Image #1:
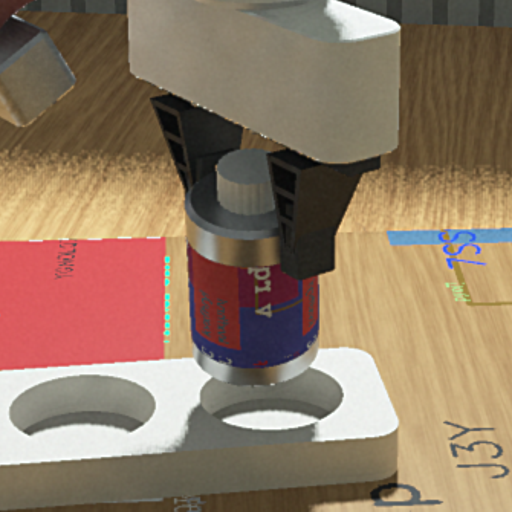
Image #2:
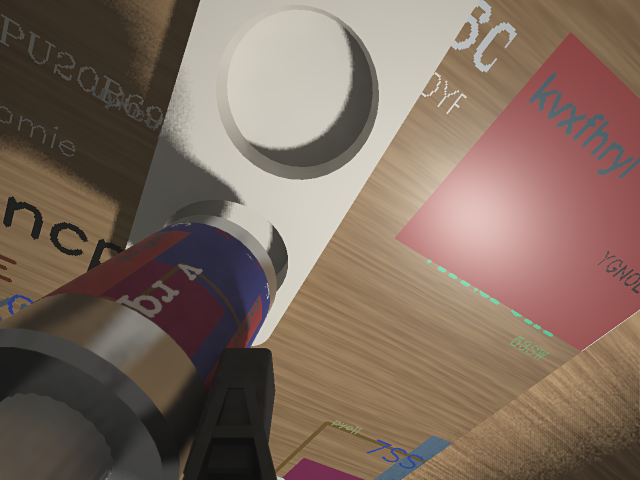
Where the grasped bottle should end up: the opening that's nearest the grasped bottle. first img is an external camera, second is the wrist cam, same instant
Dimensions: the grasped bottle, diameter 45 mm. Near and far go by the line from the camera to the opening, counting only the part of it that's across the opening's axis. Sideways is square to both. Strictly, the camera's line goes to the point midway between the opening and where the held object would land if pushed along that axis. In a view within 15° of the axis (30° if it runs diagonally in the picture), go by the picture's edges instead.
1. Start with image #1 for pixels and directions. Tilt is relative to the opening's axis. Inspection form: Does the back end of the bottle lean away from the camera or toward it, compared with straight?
The back end leans 12° toward the camera.
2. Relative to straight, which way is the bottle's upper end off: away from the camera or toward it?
Its upper end is off toward the camera.
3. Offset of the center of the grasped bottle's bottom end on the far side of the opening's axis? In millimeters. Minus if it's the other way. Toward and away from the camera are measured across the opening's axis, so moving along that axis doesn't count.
-1.2
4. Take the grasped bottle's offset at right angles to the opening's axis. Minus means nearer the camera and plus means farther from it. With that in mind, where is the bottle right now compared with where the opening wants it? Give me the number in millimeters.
-1.2 mm
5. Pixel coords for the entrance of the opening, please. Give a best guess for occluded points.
(271, 394)
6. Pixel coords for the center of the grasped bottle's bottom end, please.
(255, 350)
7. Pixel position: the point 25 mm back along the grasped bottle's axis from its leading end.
(253, 293)
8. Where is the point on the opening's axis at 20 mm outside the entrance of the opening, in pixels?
(271, 343)
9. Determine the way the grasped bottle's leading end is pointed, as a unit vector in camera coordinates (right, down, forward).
[0.00, 0.85, 0.53]
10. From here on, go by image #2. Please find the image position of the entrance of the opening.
(224, 259)
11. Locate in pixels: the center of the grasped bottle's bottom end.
(215, 274)
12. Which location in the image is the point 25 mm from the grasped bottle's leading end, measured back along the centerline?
(177, 315)
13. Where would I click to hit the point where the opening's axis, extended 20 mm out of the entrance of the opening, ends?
(210, 290)
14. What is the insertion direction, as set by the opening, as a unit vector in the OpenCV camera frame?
[0.00, -0.49, 0.87]
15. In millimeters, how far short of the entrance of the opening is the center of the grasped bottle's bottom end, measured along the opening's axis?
18.2 mm
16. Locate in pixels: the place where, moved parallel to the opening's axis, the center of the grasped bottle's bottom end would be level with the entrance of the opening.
(227, 248)
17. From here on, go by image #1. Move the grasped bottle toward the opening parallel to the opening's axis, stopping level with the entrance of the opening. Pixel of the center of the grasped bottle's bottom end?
(256, 396)
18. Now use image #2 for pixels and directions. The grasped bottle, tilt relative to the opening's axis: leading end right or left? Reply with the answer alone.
right
